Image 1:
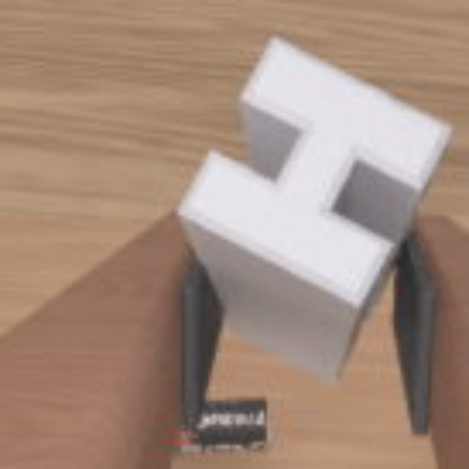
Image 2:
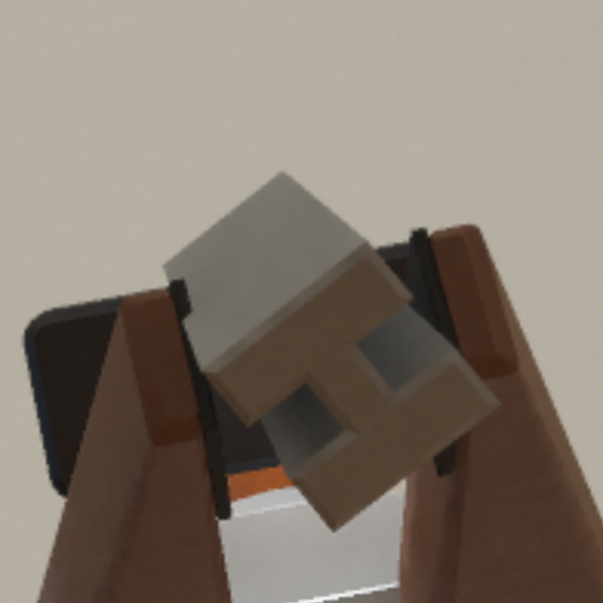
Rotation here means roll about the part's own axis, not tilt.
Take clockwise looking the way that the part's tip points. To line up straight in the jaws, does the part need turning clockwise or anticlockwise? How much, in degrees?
anticlockwise, 26 degrees

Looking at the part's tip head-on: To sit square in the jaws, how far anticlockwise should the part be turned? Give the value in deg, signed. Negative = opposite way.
-26

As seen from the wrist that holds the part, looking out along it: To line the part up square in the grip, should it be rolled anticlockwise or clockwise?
anticlockwise

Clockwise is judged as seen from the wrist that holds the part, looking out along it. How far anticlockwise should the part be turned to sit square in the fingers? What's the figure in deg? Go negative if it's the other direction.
+26
